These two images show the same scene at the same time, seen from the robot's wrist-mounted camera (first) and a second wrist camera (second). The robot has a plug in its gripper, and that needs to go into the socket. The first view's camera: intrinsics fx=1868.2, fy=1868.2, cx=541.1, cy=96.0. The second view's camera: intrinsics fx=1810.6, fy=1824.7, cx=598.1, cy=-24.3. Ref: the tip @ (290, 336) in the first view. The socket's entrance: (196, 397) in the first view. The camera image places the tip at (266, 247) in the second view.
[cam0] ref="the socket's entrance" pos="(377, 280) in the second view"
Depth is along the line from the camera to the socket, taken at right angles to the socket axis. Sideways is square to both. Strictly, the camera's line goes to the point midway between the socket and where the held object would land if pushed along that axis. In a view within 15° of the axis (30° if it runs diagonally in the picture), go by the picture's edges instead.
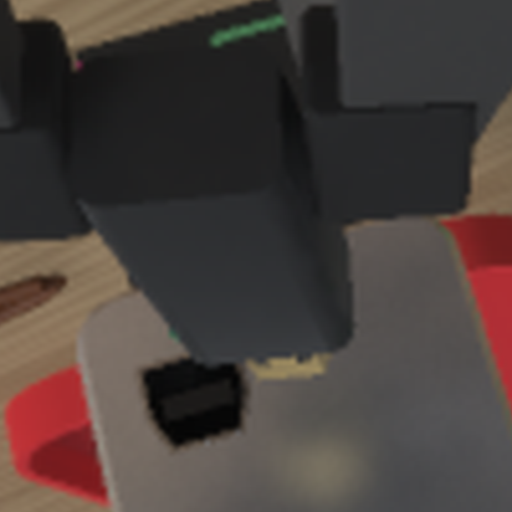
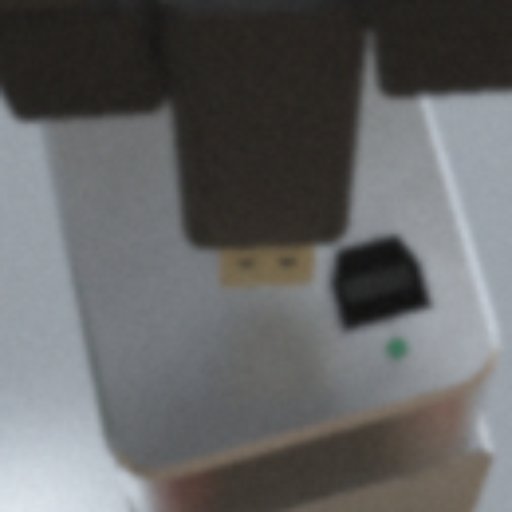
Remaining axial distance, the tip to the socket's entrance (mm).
13 mm
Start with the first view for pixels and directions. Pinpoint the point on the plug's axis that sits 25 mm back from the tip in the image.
(243, 249)
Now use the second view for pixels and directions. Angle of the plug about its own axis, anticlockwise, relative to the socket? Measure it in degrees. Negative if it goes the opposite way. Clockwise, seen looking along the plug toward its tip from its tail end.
-12
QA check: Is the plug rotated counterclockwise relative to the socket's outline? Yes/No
No
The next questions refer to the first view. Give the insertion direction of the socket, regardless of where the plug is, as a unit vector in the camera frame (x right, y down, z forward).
[-0.01, 0.43, 0.90]
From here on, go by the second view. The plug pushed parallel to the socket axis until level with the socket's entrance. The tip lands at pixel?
(270, 293)
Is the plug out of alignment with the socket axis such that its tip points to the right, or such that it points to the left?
Left
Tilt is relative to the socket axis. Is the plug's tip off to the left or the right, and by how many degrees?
The left, 2°
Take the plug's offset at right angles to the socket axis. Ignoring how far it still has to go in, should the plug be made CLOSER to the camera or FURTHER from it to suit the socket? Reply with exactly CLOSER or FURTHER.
FURTHER
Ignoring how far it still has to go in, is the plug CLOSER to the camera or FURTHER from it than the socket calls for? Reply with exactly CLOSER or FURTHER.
CLOSER
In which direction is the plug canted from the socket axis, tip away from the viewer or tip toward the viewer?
Toward
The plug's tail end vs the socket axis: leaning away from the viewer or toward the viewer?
Away
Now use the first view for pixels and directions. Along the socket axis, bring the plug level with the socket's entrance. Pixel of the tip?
(306, 380)
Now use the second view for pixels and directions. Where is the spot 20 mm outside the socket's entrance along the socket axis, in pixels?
(383, 207)
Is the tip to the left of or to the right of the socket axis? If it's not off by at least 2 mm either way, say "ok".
Left
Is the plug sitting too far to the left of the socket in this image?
Yes
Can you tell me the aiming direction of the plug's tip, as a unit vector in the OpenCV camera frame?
[-0.16, 0.51, 0.85]
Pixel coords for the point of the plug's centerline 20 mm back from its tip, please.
(266, 149)
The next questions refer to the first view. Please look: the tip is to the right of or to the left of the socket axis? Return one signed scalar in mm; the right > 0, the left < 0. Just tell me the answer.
10
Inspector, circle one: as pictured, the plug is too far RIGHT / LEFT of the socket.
Right
